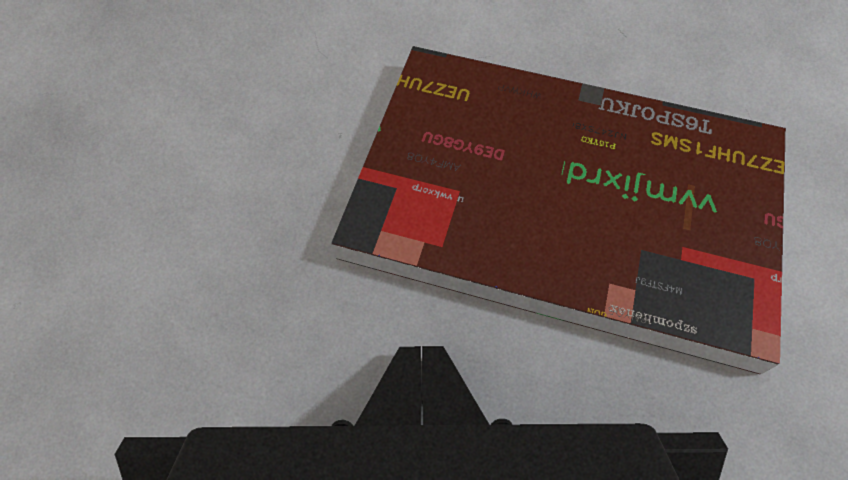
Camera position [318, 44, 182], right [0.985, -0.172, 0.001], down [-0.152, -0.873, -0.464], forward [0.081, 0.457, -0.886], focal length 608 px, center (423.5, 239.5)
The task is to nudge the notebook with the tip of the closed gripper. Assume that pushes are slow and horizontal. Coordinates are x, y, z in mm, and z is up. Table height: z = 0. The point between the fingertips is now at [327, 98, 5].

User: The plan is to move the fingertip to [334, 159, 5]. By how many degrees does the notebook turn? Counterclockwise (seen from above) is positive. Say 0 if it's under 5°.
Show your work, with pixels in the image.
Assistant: The push goes from [421, 352] to [413, 179].
In the image, it goes mostly up.
The center of mass is at [566, 191].
The push's line passes left of the center of mass.
Pushing up, left of the center of mass, turns it clockwise.
Answer: -22

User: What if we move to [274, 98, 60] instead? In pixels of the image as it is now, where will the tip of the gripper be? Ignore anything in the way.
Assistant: [179, 316]

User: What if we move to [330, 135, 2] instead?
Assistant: [413, 246]
